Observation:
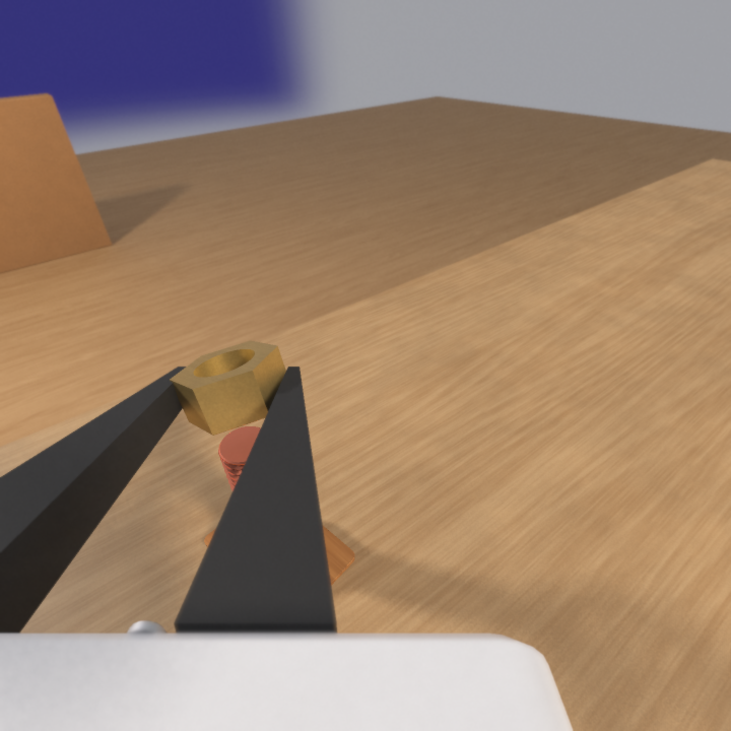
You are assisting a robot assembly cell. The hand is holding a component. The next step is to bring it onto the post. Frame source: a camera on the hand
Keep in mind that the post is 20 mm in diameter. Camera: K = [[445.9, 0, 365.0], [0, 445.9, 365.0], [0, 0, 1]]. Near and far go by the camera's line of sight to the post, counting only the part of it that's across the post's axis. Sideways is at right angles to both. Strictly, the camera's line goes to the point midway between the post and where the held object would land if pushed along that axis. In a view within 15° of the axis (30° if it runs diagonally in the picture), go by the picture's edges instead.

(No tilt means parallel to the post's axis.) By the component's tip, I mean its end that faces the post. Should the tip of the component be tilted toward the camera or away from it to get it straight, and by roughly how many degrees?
Away from the camera, 17°

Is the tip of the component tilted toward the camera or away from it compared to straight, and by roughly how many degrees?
Toward the camera, 17°

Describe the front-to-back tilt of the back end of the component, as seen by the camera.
Leaning away from the camera

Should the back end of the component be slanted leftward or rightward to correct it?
It should be slanted rightward.

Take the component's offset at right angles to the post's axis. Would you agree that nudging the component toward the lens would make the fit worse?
Yes

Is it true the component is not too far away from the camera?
Yes

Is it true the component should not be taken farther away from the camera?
No

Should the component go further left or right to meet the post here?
left

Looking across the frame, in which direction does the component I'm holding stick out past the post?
To the right.

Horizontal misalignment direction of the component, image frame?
right
